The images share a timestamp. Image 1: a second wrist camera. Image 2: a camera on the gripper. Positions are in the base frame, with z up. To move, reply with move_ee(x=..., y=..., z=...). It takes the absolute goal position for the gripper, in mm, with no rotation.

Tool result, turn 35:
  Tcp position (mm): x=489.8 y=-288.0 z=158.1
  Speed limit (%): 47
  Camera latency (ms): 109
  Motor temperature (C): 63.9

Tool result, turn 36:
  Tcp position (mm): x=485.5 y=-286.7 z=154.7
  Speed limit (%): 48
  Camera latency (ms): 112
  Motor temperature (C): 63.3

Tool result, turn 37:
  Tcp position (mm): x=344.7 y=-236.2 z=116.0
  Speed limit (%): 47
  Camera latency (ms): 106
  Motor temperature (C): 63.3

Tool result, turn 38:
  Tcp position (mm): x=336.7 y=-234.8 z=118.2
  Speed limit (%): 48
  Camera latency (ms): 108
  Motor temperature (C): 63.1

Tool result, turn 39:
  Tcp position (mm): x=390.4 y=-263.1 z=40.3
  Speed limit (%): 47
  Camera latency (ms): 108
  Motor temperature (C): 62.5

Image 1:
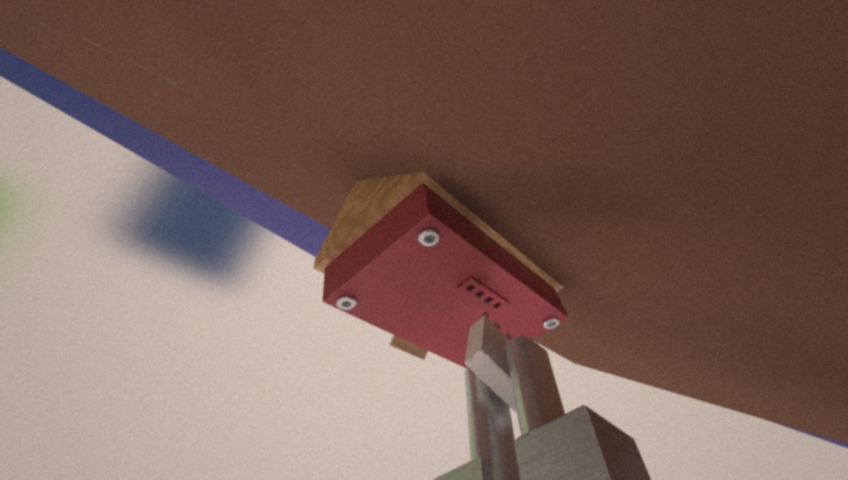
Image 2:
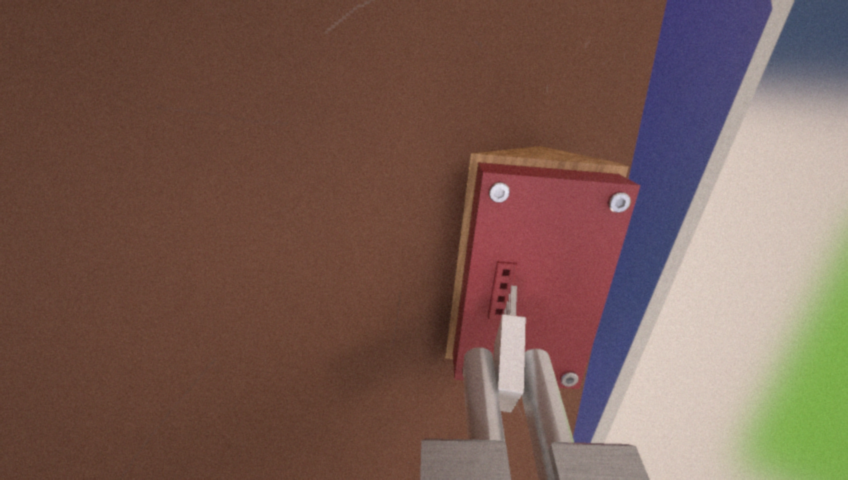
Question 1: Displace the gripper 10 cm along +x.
move_ee(x=490.4, y=-263.1, z=40.3)
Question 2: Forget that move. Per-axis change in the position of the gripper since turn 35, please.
x=-99.4 y=24.9 z=-117.8
